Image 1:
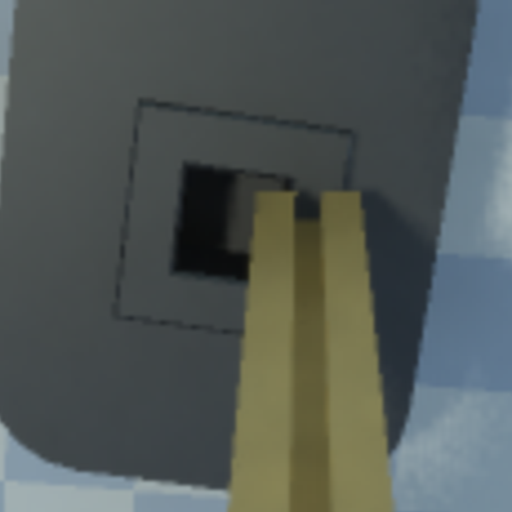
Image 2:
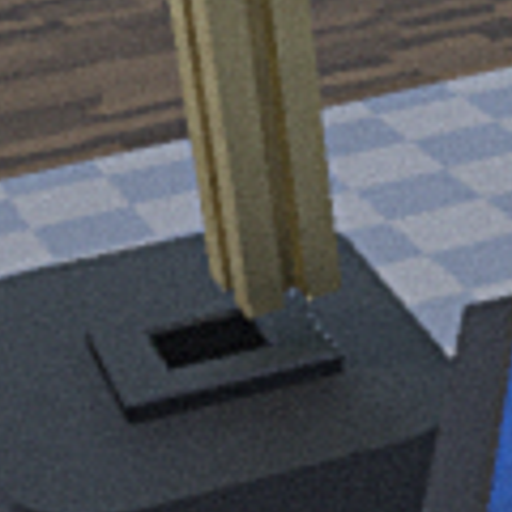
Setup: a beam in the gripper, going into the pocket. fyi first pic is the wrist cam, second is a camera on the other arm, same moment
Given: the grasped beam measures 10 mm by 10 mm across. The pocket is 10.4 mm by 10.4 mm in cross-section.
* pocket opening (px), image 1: [231, 226]
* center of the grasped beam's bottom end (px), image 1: [308, 243]
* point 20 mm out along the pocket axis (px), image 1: [229, 256]
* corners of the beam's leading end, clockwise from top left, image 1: [256, 192], [359, 192], [357, 292], [257, 292]
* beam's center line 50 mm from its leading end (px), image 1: [309, 427]
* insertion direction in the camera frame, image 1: [-0.02, -0.33, 0.94]
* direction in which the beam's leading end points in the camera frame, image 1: [0.01, -0.46, 0.89]
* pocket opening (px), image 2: [209, 337]
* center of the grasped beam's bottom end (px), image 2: [276, 282]
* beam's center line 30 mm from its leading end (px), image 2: [240, 14]
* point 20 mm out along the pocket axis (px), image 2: [177, 154]
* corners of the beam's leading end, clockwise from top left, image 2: [211, 276], [300, 248], [342, 289], [250, 318]
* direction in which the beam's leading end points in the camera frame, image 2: [0.01, 0.85, 0.53]
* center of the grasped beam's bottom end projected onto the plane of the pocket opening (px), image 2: [282, 319]
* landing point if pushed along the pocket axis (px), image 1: [306, 237]
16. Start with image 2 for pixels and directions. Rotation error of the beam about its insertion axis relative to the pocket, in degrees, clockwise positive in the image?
-8
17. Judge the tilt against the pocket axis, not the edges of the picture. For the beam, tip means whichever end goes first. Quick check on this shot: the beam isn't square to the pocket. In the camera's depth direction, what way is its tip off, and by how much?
Away from the camera, 8°
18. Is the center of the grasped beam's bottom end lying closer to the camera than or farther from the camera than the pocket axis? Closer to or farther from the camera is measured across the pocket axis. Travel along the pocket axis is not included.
farther
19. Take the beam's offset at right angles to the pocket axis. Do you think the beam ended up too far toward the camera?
No
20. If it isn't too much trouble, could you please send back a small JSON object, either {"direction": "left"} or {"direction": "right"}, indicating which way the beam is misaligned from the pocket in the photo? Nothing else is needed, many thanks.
{"direction": "right"}
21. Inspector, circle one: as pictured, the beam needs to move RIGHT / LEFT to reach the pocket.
Left
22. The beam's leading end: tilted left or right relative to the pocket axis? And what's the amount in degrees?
left, 1 deg
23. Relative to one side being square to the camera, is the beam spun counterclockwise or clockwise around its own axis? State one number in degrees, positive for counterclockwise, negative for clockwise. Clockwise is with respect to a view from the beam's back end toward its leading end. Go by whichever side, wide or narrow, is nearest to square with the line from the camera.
20
